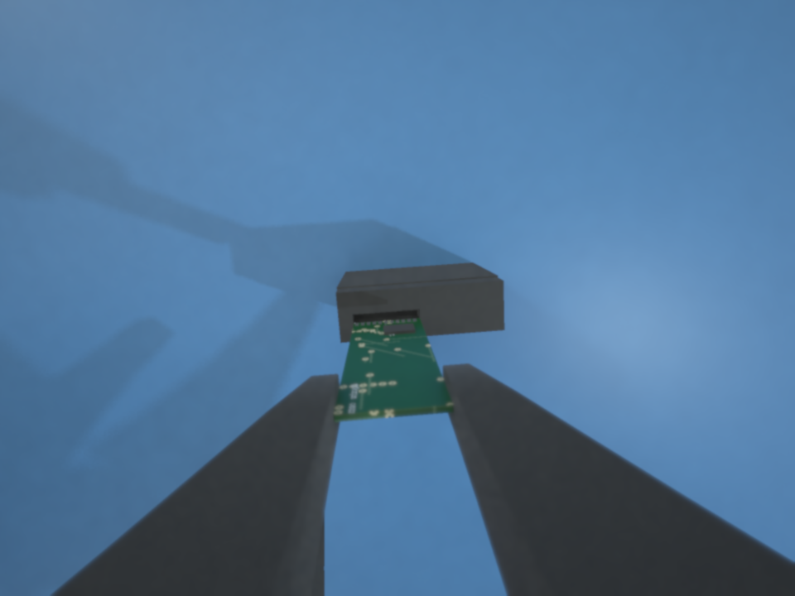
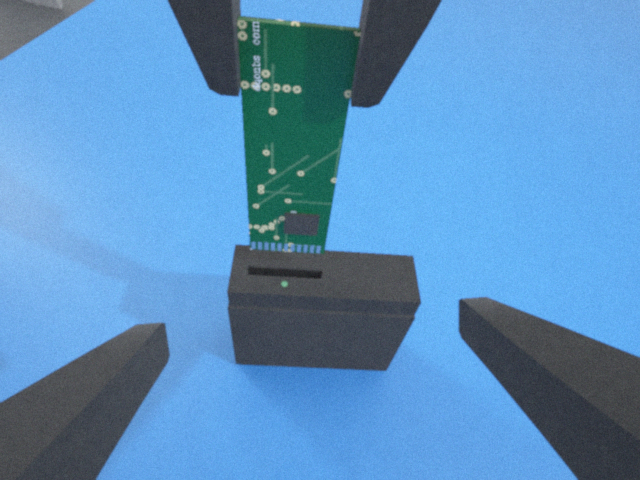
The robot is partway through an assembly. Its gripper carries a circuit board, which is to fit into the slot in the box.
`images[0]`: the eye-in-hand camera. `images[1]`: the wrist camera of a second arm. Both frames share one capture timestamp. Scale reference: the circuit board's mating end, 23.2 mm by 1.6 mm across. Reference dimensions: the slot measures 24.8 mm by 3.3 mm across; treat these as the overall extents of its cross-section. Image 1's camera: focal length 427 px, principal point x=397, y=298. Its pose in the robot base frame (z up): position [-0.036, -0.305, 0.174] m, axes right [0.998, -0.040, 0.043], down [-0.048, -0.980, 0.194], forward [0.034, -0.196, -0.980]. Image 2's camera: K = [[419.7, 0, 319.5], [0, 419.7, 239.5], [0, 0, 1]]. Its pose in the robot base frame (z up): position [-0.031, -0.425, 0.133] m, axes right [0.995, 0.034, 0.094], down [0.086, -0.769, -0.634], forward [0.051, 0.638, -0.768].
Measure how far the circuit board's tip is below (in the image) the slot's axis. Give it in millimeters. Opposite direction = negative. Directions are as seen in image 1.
-0.6

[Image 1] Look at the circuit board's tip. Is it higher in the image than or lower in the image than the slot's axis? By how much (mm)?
higher, 0.6 mm
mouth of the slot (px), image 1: x=386, y=316
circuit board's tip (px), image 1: x=387, y=322
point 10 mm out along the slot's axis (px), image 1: x=386, y=323
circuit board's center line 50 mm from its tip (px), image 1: x=391, y=376
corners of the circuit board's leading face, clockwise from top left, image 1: x=353, y=323, x=419, y=318, x=420, y=322, x=354, y=327
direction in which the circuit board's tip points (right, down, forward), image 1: [-0.04, -0.20, 0.98]
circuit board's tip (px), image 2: x=287, y=249
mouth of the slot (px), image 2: x=285, y=272
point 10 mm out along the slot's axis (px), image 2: x=286, y=254
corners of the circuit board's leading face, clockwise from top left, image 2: x=250, y=245, x=324, y=250, x=324, y=254, x=249, y=249
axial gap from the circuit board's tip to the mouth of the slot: 11.4 mm
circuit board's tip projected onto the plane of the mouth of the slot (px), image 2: x=286, y=270
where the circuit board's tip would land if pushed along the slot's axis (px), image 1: x=386, y=315
